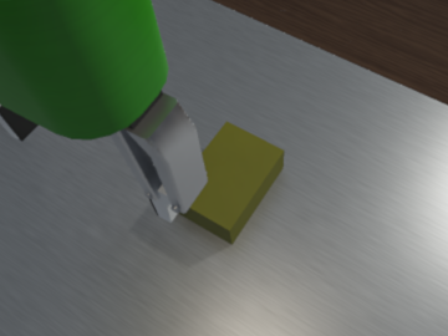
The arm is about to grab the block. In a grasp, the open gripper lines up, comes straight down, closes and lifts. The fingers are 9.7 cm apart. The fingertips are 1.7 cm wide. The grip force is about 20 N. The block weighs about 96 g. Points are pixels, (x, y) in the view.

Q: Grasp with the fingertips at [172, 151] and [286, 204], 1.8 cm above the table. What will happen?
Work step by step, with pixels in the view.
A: Way in: clear.
The fingers overlap it by 1.0 cm from their tips.
Width at the pads: 5.2 cm
Once gripped, the pads press on it head-on.
Weight: about 96 g
Center of mass: [229, 181], 0.1 cm horizontally from the middle of where it's gripped
The pads can hold that.
Answer: It's held firmly, and lifts cleanly.
